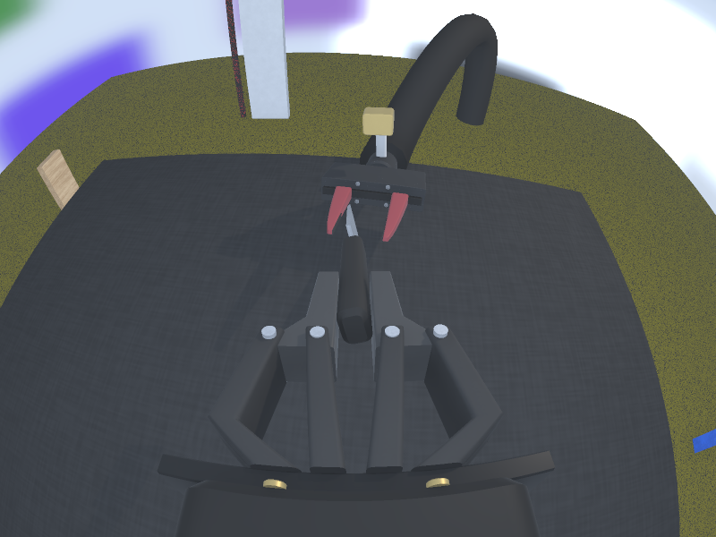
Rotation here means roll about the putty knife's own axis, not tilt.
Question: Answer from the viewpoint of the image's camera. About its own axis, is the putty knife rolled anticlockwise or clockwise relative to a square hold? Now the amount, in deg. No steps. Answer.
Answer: 13° anticlockwise
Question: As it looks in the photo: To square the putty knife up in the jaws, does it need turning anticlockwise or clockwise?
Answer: Clockwise
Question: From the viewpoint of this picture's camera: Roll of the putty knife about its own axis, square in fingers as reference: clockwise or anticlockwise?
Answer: Anticlockwise
